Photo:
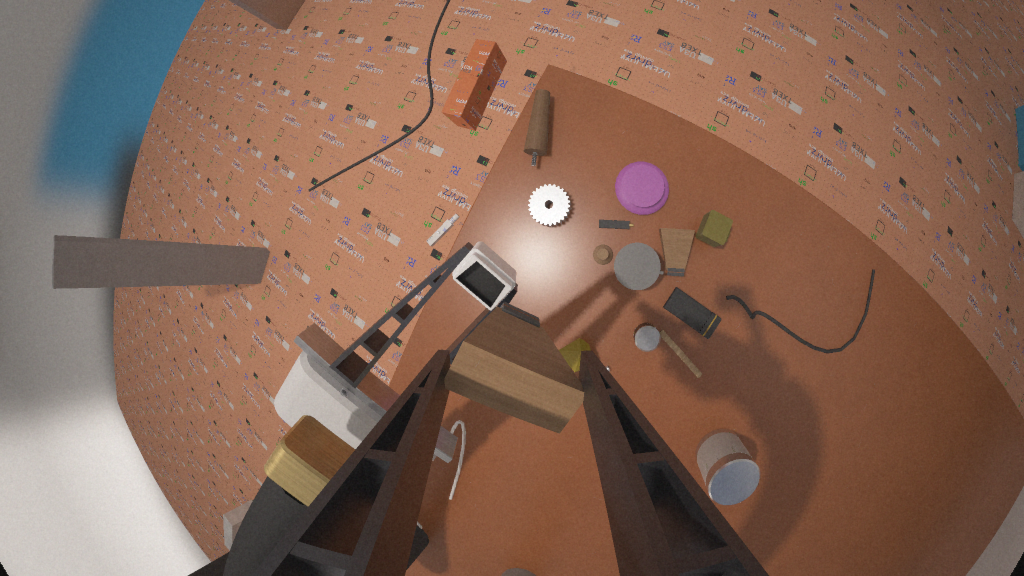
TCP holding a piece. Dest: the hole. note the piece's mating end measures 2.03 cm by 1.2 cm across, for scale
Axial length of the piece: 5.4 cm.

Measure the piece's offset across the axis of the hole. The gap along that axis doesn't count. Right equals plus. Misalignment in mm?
17.6 mm

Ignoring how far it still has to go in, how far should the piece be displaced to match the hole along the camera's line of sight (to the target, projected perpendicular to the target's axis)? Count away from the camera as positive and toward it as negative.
-11.0 mm

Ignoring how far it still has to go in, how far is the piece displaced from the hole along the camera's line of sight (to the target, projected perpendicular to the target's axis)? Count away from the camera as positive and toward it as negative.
+11.0 mm

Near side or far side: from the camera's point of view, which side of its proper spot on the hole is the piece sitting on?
Far side

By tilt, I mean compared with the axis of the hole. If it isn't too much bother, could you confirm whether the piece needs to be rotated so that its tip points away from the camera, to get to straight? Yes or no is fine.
Yes

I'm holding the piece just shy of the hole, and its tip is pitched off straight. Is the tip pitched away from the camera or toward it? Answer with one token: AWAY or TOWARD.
TOWARD

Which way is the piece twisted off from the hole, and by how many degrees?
Counterclockwise, 15°

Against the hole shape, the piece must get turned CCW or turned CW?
CW

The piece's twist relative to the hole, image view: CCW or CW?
CCW
